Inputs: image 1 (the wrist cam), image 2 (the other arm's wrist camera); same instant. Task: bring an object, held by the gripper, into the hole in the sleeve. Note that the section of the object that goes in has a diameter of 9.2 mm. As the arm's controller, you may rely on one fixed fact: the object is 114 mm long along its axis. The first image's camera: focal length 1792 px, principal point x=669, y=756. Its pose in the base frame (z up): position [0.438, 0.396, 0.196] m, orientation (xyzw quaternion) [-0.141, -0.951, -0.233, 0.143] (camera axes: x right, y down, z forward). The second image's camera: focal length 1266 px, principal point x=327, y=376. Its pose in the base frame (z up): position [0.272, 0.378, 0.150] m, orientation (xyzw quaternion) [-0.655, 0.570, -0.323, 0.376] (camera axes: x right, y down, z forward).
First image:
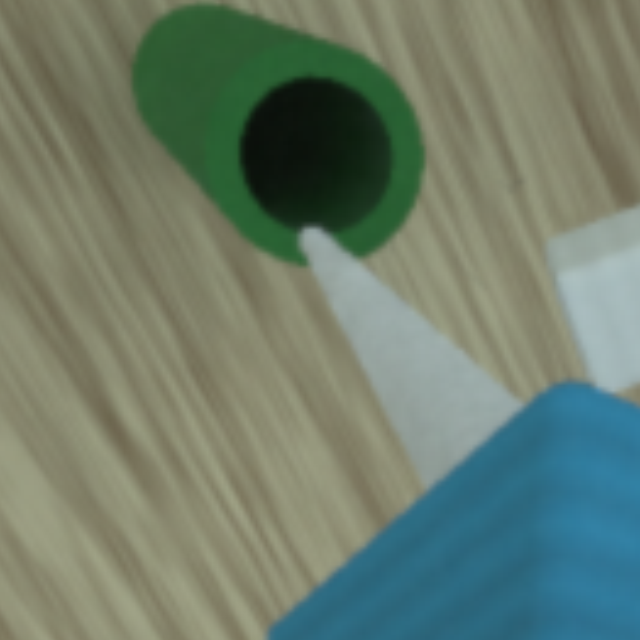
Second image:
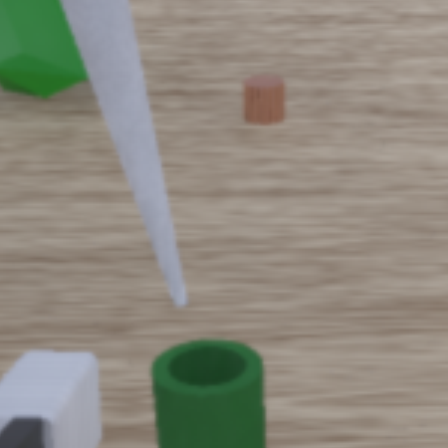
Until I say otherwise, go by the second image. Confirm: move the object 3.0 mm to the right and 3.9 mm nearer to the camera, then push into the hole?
Not yet. Tilt the object's back end 10 degrees to the right, pivoting on its leading end. Then make that move, and push it straight in.
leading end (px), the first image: x=312, y=240
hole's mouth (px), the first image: x=317, y=157
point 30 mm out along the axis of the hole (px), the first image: x=407, y=218
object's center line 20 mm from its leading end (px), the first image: x=396, y=347
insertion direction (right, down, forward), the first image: [-0.34, -0.40, 0.85]
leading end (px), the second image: x=181, y=303
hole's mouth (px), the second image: x=207, y=365
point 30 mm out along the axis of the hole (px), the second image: x=194, y=161
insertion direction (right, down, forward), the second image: [0.01, 0.86, 0.51]
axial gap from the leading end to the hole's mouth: 8.0 mm
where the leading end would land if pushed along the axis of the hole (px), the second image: x=184, y=353
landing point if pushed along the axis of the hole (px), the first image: x=293, y=223

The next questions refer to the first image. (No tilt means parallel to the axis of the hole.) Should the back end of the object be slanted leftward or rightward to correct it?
It should be slanted leftward.

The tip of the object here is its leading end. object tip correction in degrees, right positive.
4
